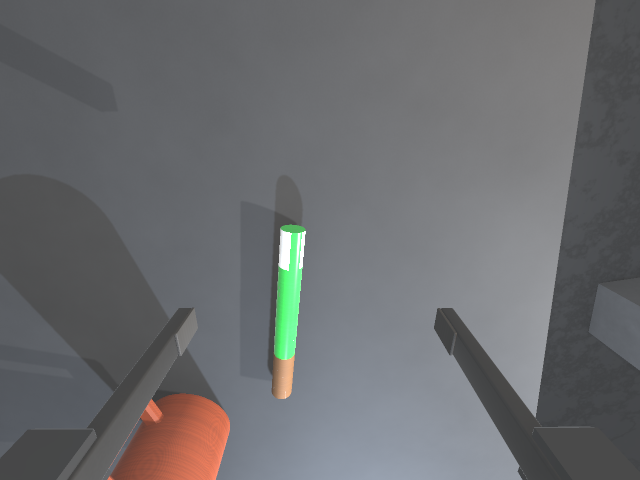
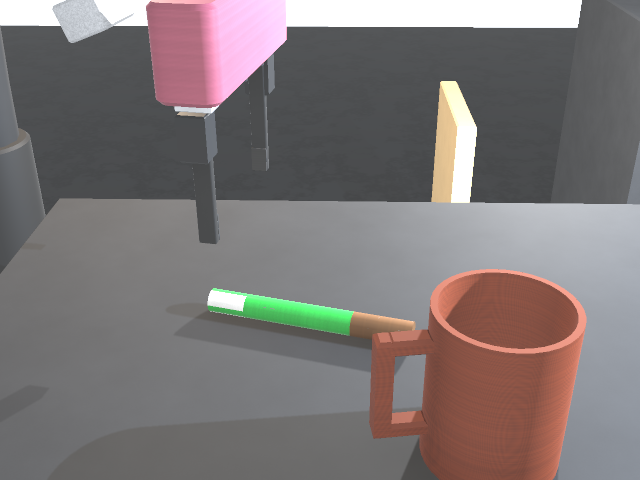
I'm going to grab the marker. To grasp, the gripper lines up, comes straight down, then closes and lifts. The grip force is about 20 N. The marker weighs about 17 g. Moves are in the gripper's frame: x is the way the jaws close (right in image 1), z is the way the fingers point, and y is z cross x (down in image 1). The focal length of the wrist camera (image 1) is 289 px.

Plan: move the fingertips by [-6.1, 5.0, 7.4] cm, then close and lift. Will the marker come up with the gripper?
Yes

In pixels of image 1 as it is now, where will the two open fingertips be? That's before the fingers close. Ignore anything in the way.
[162, 313] and [305, 313]

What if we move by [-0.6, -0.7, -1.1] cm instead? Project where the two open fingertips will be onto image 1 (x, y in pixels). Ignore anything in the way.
[166, 320] and [432, 320]

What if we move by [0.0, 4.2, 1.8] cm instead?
[220, 360] and [411, 360]
